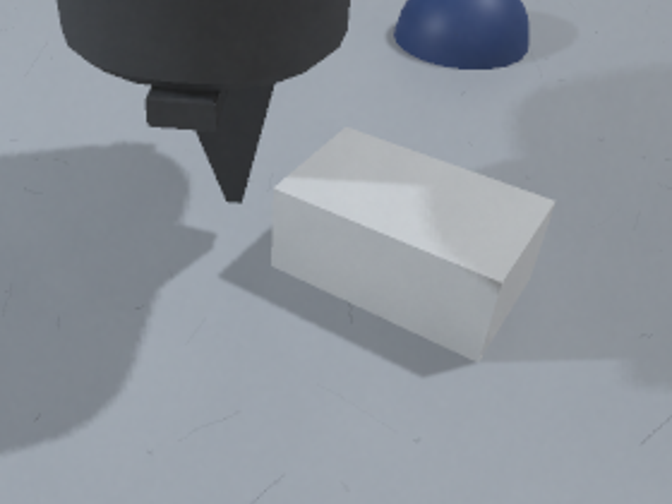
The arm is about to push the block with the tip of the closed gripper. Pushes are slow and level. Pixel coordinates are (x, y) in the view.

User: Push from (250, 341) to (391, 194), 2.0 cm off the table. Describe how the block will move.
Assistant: It slides, and turns clockwise by about 35° (seen from above).
